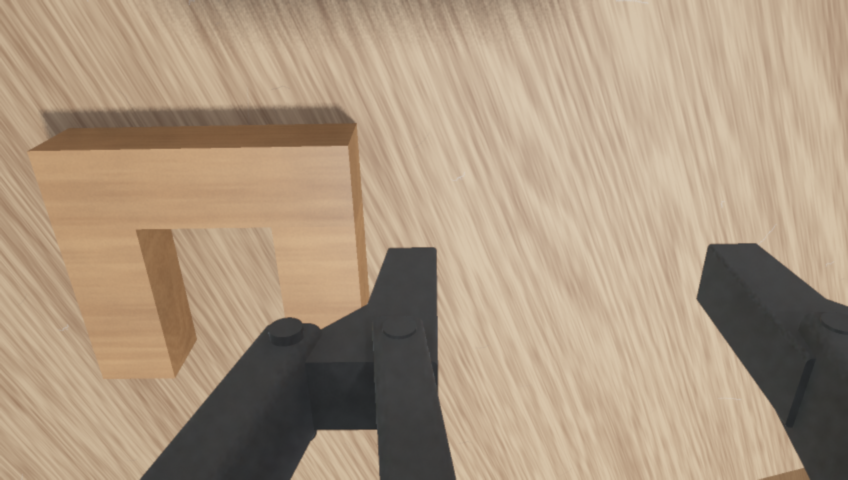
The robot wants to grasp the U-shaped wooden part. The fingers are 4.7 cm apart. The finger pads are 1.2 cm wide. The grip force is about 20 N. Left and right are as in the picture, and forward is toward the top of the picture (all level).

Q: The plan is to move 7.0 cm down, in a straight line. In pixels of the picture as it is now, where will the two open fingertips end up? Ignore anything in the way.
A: (435, 148) and (603, 146)

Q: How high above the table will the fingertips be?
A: 5.7 cm

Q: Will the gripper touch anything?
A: No.

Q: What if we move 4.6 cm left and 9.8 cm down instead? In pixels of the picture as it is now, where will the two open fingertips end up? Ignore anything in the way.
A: (293, 119) and (439, 117)
